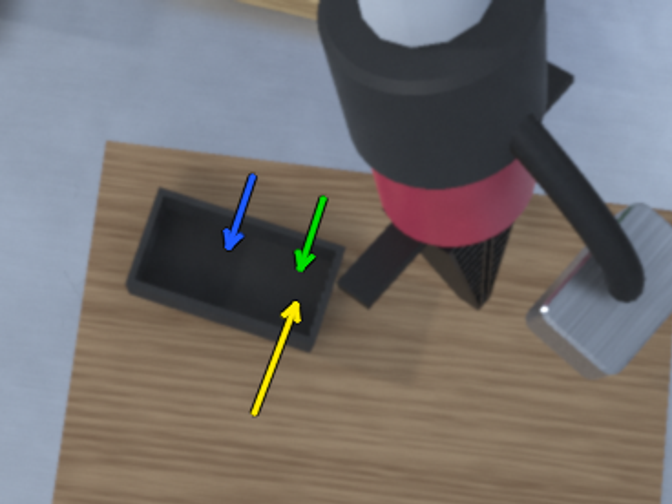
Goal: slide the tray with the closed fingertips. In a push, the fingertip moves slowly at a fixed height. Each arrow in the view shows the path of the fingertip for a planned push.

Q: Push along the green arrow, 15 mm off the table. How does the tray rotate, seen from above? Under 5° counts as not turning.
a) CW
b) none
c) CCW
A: a
